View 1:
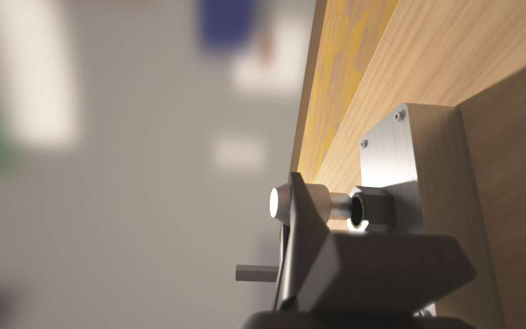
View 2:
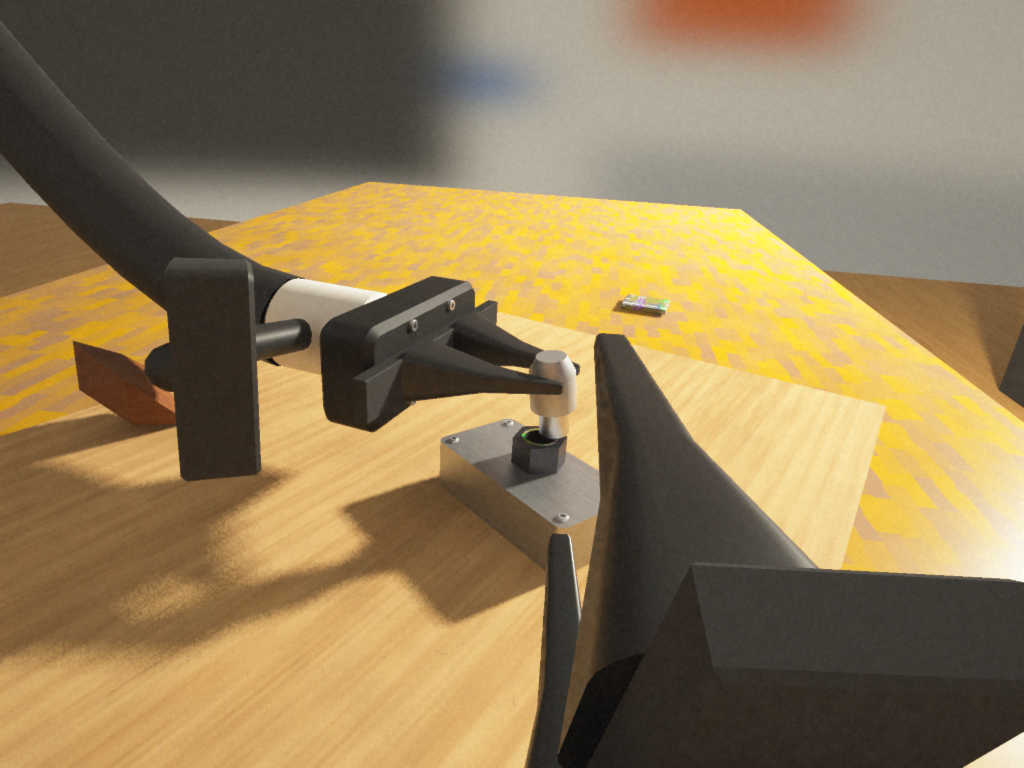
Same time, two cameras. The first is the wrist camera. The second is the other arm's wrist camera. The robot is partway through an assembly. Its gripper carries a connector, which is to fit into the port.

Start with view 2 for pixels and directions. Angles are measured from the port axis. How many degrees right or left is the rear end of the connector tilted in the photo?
7° left.

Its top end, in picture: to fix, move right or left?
right

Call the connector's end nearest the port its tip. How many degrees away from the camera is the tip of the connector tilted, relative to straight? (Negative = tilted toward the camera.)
5°

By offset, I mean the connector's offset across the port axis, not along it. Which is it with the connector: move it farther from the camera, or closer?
Move it closer to the camera, 1.9 mm.

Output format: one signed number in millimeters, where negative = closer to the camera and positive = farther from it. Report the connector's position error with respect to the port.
1.9

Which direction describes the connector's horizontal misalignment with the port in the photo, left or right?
Right

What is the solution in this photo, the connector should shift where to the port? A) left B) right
A

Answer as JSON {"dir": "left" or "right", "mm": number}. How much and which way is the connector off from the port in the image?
{"dir": "right", "mm": 5.9}
